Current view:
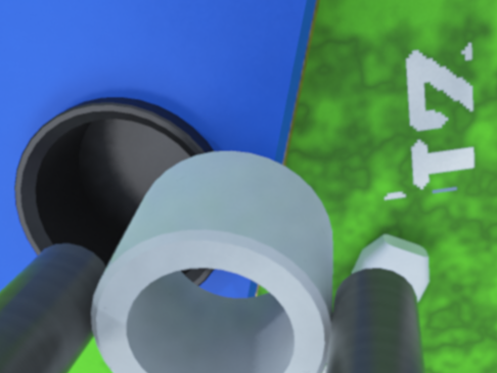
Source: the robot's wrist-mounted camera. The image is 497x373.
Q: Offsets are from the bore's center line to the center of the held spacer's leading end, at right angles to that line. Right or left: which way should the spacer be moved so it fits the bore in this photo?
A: left

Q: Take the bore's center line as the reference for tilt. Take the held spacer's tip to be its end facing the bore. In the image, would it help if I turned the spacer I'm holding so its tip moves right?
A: Yes

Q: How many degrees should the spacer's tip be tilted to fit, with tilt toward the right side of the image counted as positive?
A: 3.1°

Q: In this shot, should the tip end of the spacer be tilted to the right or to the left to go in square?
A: It should be tilted to the right.

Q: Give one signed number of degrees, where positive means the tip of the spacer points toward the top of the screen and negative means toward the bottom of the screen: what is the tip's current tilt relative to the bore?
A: 6.6

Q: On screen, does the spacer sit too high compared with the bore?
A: No

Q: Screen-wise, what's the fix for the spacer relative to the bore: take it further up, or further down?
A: Take it further up on the screen.

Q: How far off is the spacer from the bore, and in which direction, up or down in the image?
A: 1.3 mm down
